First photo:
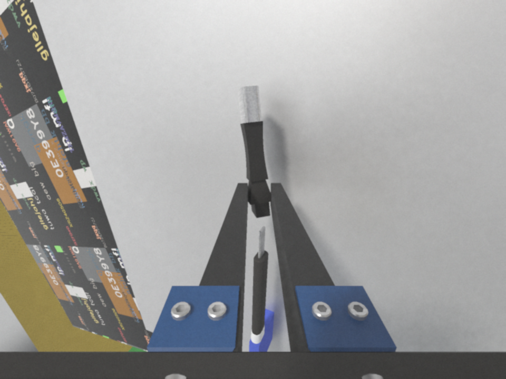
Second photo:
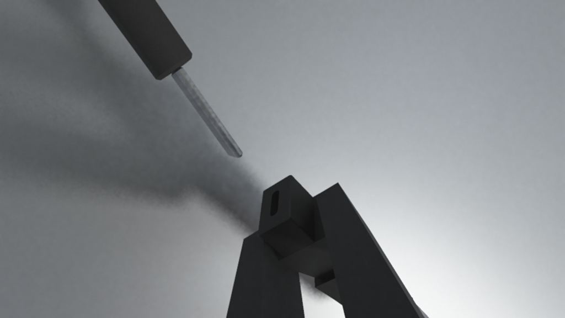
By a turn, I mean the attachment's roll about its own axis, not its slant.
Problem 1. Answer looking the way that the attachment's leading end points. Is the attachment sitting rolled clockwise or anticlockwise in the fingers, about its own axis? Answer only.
anticlockwise

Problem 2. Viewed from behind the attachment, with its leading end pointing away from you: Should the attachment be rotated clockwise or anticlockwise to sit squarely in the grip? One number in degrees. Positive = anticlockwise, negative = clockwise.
-12

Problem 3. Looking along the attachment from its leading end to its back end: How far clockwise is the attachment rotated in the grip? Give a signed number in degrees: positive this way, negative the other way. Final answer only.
+12

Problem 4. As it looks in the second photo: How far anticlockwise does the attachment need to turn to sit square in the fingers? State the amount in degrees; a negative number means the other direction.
+12
